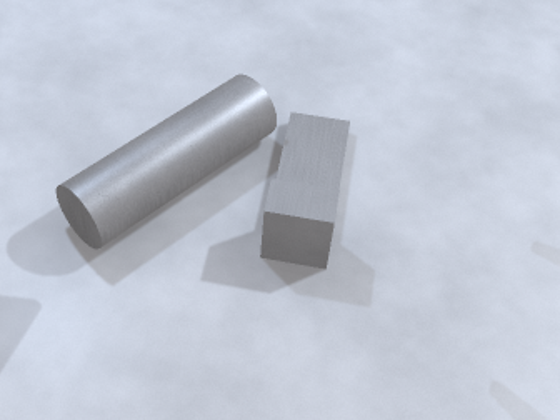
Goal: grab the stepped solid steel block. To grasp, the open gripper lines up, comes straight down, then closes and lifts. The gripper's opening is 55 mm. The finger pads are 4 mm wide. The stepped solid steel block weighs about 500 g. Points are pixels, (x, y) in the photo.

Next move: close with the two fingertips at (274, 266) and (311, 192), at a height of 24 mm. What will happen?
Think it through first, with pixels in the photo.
Way in: clear.
The fingers overlap it by 18 mm from their tips.
Width at the pads: 23 mm
Once gripped, the pads press on it about 10° from head-on.
Weight: about 500 g
Center of mass: (304, 198), 25 mm horizontally from the middle of where it's gripped
The pads can hold that.
Answer: It's held firmly, and lifts cleanly.
